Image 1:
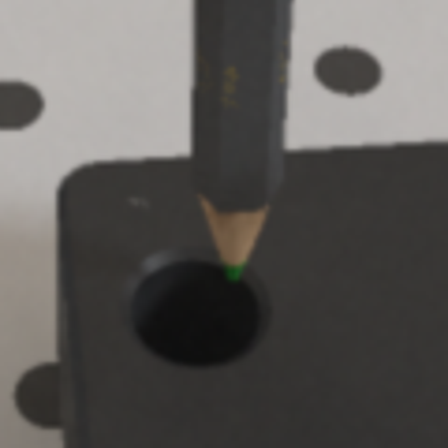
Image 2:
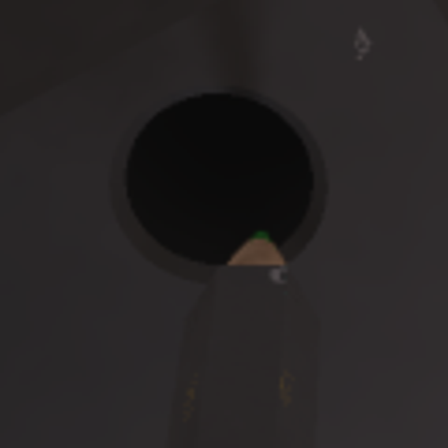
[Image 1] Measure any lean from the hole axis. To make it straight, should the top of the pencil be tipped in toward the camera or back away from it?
It should be tipped 1.7 degrees in toward the camera.
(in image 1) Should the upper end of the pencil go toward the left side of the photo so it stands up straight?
No
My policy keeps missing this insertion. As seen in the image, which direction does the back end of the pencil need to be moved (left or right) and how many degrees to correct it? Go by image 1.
Right, 2.9 degrees
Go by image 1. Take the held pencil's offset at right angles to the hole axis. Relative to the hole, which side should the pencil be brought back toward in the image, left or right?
Left
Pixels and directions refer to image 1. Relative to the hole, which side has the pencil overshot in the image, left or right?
Right
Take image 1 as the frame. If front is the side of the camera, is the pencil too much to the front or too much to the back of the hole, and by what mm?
Too much to the back, 2.0 mm.
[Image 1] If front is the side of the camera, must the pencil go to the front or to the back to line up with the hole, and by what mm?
To the front, 2.0 mm.
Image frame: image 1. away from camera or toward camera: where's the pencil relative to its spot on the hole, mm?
away from camera, 2.0 mm
